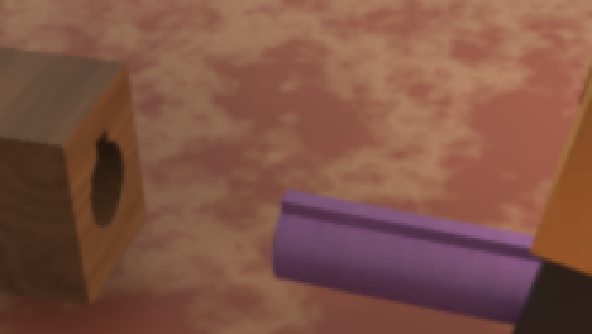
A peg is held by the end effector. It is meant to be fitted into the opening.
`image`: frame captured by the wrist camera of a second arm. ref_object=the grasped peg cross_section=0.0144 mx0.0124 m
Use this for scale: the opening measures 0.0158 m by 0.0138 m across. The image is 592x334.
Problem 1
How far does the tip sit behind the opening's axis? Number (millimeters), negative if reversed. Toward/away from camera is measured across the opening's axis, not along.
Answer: -1.0
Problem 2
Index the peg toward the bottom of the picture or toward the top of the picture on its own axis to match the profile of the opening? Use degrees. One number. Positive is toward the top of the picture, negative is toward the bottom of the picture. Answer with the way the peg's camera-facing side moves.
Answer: 0
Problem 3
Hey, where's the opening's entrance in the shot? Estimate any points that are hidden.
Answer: (108, 184)
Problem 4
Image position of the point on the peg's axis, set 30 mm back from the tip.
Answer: (470, 275)
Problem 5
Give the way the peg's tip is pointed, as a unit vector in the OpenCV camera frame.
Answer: [-0.97, -0.20, 0.15]
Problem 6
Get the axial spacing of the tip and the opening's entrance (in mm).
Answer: 30.1 mm
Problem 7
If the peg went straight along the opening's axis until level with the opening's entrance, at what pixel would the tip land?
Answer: (102, 212)
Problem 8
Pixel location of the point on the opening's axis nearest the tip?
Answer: (288, 210)
